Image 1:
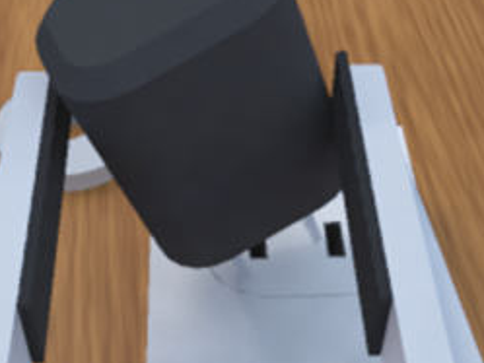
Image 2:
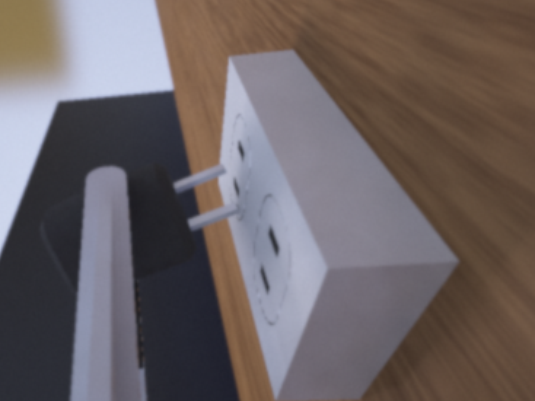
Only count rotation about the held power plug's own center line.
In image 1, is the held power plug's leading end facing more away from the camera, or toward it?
away

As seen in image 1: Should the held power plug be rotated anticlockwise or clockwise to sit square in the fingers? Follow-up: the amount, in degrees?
22° clockwise
